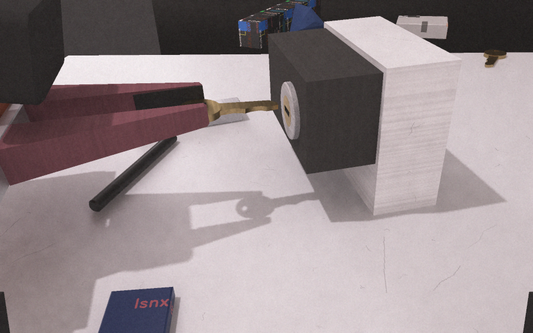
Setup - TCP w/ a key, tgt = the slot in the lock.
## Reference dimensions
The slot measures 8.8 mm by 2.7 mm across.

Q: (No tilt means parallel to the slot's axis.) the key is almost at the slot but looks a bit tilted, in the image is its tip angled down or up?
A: its tip is angled down.
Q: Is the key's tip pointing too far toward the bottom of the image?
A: Yes
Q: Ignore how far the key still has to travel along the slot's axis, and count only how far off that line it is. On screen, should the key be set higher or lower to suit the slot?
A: lower
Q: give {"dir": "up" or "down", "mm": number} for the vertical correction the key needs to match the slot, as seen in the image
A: {"dir": "down", "mm": 3.0}
